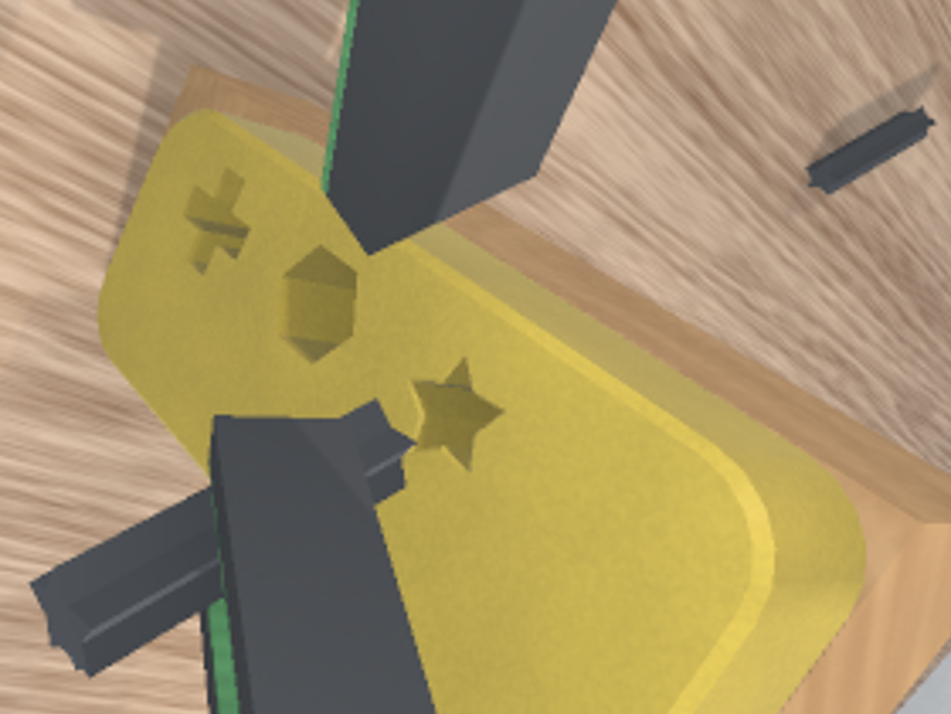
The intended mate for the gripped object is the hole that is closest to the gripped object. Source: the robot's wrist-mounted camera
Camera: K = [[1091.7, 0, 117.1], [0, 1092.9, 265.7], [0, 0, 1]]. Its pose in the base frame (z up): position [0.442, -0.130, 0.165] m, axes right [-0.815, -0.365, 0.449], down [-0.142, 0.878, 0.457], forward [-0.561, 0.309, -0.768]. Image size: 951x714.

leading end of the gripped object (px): [380, 442]
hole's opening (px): [449, 414]
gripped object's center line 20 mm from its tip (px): [241, 520]
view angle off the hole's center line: 38°
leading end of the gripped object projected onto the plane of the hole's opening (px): [435, 446]
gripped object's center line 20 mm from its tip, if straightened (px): [238, 431]

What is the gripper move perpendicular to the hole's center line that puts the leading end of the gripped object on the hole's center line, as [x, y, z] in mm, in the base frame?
[0.0, -4.0, -0.5]

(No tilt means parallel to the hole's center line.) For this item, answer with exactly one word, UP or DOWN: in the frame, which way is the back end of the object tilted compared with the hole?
DOWN

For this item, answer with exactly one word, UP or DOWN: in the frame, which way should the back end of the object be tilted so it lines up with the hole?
UP

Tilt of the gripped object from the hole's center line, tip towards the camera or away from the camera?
towards

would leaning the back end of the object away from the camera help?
no

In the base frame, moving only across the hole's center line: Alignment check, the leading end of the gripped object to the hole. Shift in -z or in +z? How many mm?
0.5 mm -z

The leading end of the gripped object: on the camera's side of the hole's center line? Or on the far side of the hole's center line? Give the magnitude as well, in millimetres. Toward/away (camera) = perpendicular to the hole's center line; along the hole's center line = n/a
1.6 mm to the far side

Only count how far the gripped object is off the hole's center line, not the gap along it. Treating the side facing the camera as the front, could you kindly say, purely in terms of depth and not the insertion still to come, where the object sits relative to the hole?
Behind it

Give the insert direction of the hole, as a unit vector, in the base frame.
[-1.00, 0.00, 0.00]

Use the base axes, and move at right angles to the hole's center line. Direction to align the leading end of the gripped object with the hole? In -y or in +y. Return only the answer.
-y

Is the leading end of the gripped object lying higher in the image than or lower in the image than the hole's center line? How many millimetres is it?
3.7 mm lower

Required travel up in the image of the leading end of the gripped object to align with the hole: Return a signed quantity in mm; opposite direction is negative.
3.7
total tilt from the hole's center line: 25°
